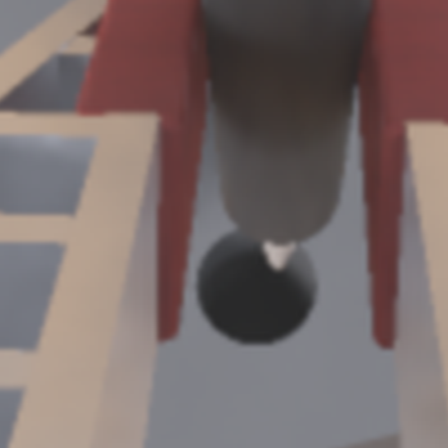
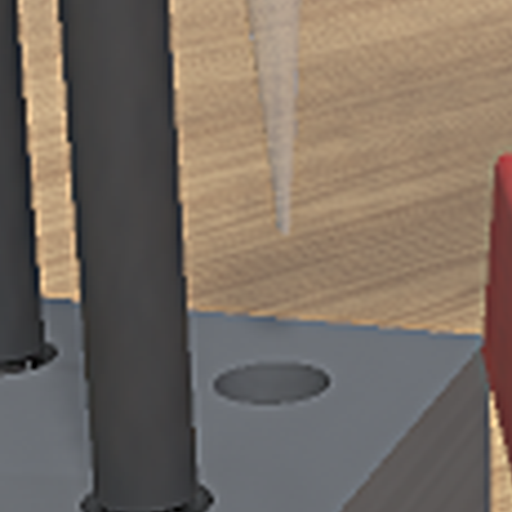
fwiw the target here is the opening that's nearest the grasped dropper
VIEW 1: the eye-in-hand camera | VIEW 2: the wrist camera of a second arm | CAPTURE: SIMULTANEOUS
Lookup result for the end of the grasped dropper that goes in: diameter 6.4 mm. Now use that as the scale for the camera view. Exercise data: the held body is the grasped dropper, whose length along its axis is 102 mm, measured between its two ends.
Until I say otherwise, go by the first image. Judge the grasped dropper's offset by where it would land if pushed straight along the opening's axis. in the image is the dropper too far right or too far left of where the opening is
too far right
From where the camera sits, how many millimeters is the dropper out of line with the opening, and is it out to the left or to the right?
2.1 mm, to the right
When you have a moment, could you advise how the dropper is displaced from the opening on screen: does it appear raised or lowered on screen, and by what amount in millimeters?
Lowered, 0.9 mm
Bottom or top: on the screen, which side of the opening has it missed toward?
bottom
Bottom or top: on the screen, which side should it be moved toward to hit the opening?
top
